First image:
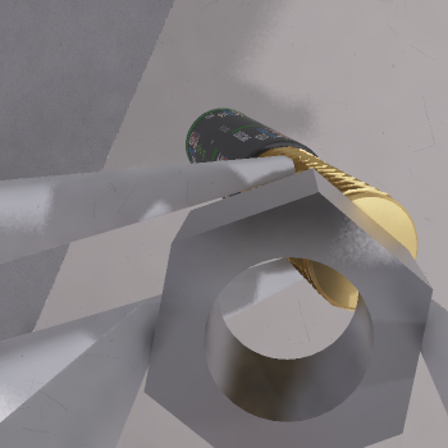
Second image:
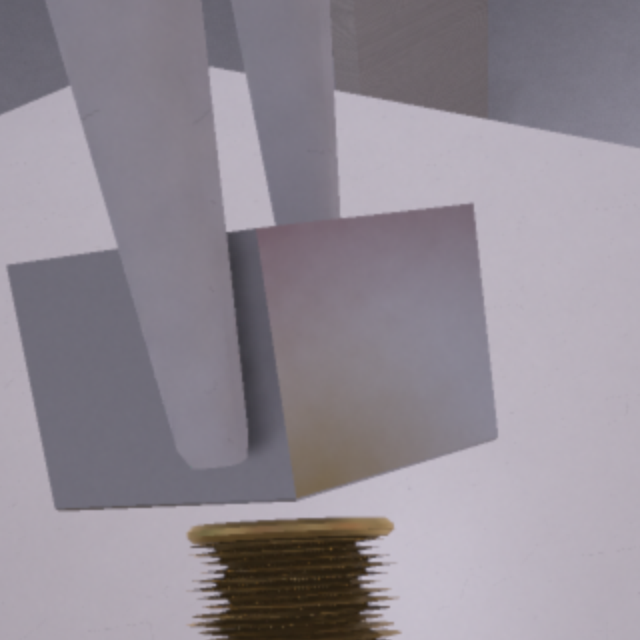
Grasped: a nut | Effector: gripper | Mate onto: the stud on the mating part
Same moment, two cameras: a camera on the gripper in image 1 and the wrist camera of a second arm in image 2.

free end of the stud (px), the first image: (366, 252)
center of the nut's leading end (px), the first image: (288, 291)
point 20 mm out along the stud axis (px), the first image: (415, 290)
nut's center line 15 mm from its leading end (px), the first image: (289, 325)
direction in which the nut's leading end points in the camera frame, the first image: [-0.05, -0.08, 1.00]
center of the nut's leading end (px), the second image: (272, 453)
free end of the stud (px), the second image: (290, 522)
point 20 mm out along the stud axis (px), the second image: (283, 346)
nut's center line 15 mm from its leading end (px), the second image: (248, 296)
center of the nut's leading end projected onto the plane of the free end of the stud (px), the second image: (275, 516)
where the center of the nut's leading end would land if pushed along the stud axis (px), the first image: (278, 279)
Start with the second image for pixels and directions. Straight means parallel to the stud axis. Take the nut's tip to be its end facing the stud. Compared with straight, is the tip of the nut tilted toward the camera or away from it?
The tip is tilted 16.2° away from the camera.
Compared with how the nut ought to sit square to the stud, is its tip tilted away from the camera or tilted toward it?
Away from the camera
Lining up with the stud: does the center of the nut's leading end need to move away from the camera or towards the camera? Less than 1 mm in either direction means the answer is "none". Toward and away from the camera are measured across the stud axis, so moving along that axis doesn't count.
away
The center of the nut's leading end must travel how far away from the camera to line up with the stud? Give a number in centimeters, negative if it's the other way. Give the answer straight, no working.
1.77
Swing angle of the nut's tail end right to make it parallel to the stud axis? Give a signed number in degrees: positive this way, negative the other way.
6.1
